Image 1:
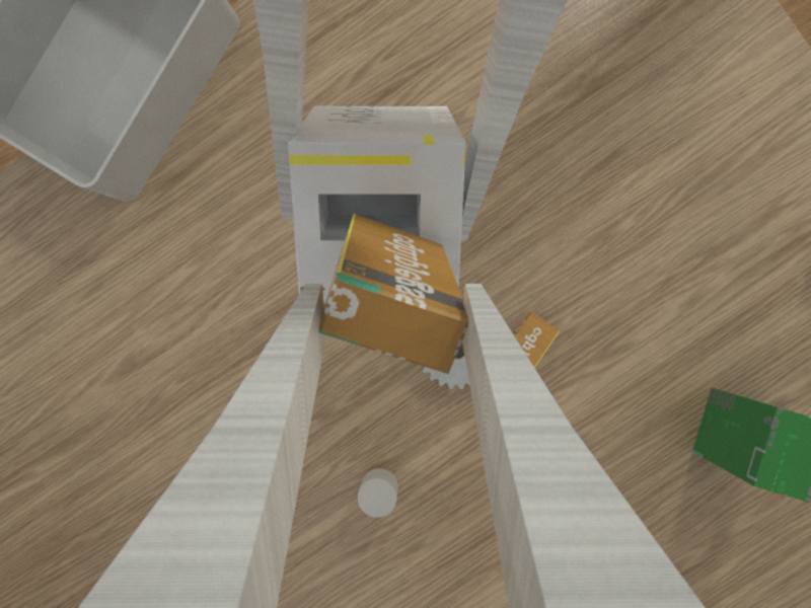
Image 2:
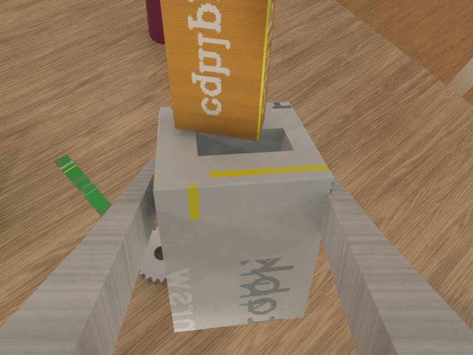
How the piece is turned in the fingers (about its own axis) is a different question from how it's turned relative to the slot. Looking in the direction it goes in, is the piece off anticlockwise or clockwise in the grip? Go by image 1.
clockwise

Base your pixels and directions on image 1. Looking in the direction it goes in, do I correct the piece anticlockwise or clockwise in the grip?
anticlockwise

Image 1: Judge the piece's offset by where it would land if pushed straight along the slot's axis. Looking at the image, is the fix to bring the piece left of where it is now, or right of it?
The fix is to bring it left.

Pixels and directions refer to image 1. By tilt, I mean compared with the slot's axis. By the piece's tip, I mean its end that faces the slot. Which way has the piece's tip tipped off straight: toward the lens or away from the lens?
Away from the lens, by 8°.

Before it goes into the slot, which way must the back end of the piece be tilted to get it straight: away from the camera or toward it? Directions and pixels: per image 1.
The back end must be tilted 8° away from the camera.

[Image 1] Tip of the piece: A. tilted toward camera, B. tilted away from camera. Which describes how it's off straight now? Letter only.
B

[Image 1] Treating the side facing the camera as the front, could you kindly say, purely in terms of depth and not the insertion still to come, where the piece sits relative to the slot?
Behind it

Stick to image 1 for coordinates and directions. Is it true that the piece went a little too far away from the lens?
Yes

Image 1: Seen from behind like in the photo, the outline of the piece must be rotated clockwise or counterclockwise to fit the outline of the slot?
counterclockwise

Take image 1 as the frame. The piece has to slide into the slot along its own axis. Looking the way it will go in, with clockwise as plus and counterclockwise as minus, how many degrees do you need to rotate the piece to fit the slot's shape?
-20°

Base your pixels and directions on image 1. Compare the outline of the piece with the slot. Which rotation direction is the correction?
Counterclockwise
